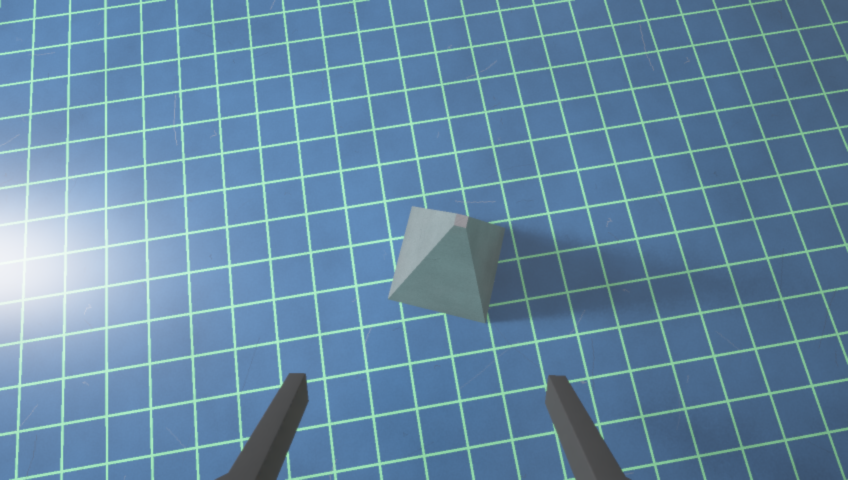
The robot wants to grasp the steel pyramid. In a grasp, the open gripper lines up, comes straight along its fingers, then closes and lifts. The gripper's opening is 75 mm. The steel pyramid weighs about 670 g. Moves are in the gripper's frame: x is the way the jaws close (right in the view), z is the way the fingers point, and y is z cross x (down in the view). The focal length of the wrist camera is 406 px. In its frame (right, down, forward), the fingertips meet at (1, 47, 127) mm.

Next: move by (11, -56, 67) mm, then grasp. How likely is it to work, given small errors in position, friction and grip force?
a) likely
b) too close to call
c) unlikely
c
